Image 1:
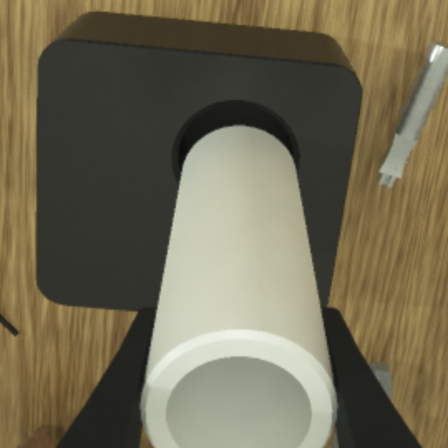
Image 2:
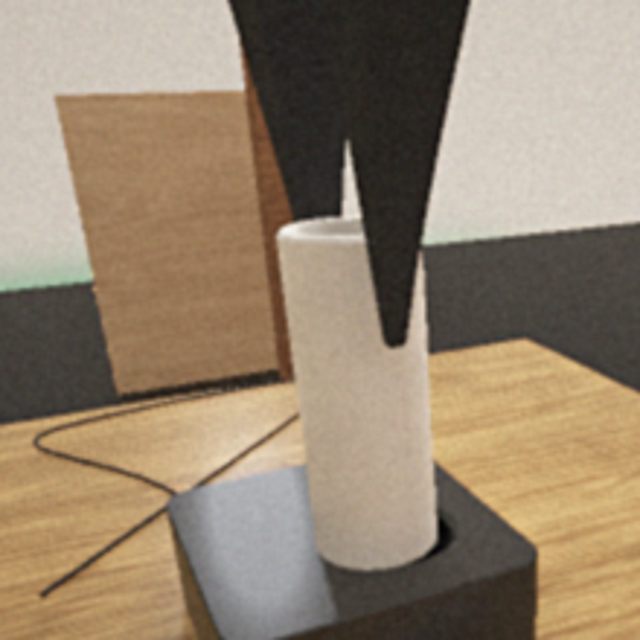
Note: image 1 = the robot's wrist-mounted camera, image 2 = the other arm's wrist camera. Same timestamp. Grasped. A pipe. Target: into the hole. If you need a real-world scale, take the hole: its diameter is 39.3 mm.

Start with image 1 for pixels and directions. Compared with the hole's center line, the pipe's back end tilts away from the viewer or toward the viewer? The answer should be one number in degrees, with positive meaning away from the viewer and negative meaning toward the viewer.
0.9

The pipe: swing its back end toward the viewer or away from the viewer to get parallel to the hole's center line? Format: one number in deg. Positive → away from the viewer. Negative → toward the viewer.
-0.9

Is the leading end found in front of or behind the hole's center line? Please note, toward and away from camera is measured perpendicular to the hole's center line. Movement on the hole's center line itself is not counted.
behind

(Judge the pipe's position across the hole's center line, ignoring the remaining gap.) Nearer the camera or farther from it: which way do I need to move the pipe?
Nearer the camera.
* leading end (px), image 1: x=239, y=179
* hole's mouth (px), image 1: x=235, y=160
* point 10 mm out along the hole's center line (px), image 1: x=235, y=173
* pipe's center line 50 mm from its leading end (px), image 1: x=239, y=268
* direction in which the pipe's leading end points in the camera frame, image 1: [0.00, -0.31, 0.95]
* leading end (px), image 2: x=376, y=536
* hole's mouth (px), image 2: x=393, y=530
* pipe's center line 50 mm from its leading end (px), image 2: x=363, y=391
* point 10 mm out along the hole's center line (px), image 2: x=391, y=504
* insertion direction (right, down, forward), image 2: [0.03, 0.90, 0.43]
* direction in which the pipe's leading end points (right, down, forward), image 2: [0.04, 0.90, 0.44]
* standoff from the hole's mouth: 0.4 mm
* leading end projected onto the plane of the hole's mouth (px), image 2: x=376, y=538
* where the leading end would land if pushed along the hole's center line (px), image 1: x=239, y=178

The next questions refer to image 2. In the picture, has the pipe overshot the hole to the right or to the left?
It has overshot to the left.
